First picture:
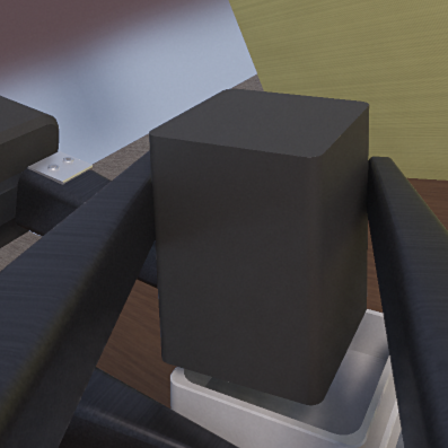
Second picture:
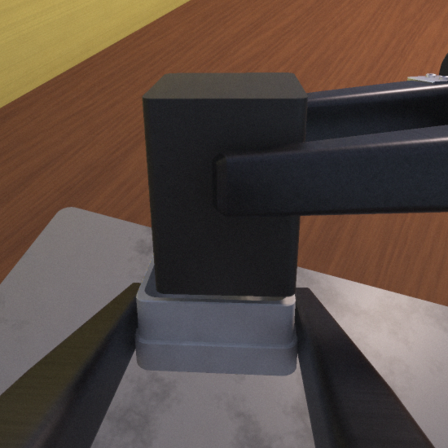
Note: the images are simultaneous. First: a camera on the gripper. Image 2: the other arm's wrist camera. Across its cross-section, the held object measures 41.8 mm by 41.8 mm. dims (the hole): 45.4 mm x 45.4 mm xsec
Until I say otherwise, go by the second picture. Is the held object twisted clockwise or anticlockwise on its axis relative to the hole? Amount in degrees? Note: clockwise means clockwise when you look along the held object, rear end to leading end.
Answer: 0.6 degrees anticlockwise
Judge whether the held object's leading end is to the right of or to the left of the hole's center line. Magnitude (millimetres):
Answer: 3 mm right
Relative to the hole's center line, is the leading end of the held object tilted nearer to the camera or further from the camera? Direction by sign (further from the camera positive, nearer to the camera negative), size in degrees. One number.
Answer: 2.3
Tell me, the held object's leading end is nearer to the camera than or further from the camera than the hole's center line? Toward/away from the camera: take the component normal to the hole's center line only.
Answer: nearer
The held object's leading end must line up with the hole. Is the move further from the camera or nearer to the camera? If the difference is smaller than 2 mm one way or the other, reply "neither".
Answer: further
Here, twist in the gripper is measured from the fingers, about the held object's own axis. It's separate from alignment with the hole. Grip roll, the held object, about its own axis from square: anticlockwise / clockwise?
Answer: clockwise
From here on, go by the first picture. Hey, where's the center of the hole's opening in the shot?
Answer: (296,348)
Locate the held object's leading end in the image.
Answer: (269,330)
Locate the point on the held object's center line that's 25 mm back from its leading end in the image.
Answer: (267,241)
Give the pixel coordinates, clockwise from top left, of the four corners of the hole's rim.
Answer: (255,281), (402,322), (355,441), (176,377)
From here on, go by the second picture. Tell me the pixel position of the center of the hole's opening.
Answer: (219,263)
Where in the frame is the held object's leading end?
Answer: (227,259)
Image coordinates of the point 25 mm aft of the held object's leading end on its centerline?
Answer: (227,189)
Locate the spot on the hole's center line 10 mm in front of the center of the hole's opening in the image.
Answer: (218,237)
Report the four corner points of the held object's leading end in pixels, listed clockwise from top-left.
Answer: (173,229), (285,231), (296,297), (154,293)
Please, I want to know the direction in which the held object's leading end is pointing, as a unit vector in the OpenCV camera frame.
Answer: [0.02, 0.92, 0.39]
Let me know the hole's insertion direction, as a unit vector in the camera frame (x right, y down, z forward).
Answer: [0.01, 0.94, 0.35]
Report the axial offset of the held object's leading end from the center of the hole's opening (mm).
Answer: 5
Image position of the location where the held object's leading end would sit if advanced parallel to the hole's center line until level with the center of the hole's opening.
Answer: (227,272)
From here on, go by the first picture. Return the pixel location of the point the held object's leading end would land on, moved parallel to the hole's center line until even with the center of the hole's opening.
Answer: (269,348)
